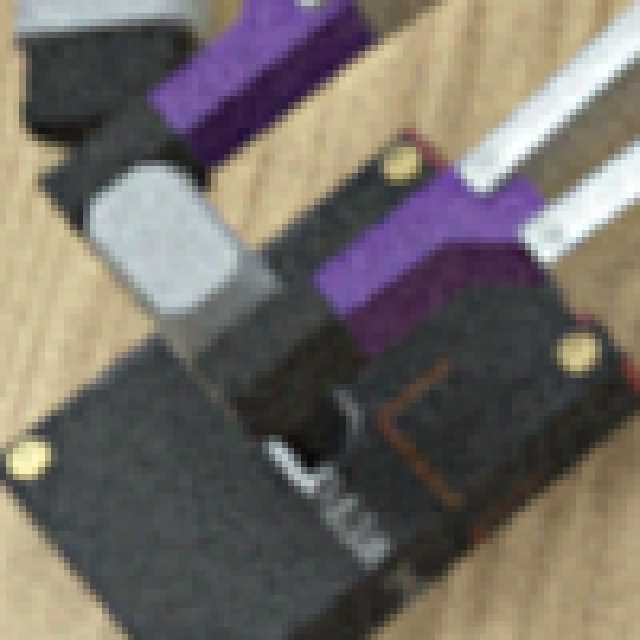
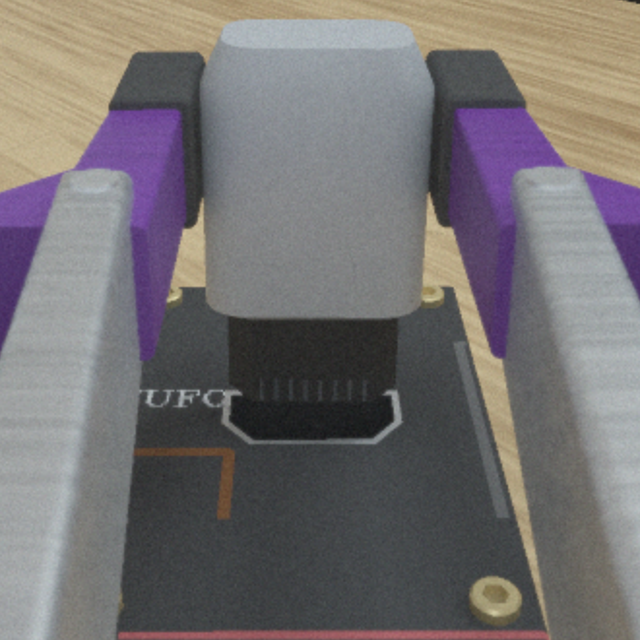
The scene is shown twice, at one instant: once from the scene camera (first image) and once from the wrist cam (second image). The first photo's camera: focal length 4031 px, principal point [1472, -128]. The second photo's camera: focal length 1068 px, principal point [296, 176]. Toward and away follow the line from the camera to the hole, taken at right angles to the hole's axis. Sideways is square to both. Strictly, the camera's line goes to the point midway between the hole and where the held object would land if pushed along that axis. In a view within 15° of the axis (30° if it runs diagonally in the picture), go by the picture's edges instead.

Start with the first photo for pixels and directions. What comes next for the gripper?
It's lined up and straight, so slide it straight in.
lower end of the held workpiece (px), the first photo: [279, 388]
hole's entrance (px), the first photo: [292, 404]
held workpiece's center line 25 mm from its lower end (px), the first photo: [225, 318]
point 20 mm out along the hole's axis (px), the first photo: [251, 351]
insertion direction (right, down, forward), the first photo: [0.06, 0.51, 0.86]
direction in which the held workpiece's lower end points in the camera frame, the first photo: [0.06, 0.52, 0.85]
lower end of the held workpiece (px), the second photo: [312, 381]
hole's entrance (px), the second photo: [311, 416]
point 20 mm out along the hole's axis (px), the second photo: [312, 298]
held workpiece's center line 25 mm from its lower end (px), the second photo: [314, 226]
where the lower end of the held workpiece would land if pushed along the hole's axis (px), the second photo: [312, 416]
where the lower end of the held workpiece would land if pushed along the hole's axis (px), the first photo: [292, 404]
